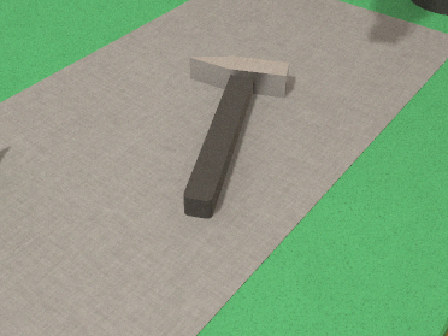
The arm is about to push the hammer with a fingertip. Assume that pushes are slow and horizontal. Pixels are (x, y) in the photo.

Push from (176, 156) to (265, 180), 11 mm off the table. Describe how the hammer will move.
It slides, and turns counterclockwise by about 25° (seen from above).
